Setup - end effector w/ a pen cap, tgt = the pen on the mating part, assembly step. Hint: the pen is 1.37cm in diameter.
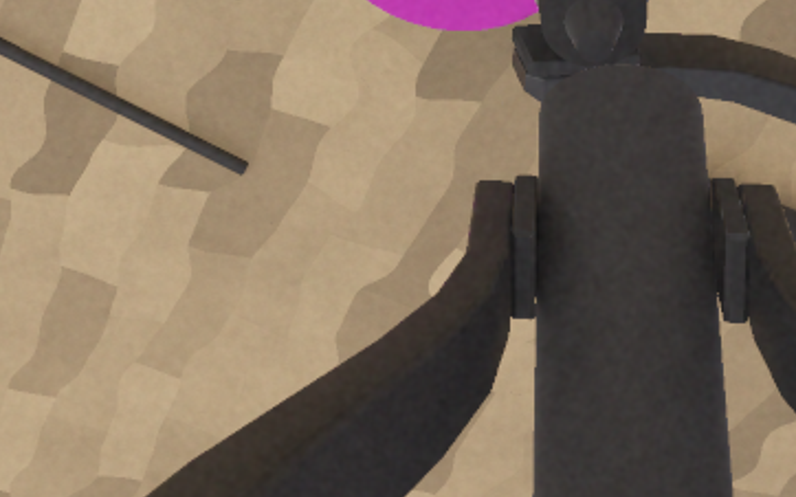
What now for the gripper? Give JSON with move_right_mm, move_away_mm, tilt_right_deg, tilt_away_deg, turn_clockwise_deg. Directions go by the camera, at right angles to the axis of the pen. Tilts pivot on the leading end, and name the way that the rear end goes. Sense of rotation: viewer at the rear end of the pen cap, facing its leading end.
{"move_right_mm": -2.4, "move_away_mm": -3.6, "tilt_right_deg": 2, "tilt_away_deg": -19, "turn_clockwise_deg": 0}
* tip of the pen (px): (595,46)
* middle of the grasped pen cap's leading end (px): (620,114)
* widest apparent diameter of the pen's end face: 36 px
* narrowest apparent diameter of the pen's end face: 31 px
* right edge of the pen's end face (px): (613,45)
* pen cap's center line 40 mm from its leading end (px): (631,470)
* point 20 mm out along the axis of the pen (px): (600,148)
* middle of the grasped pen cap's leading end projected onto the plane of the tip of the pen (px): (617,72)
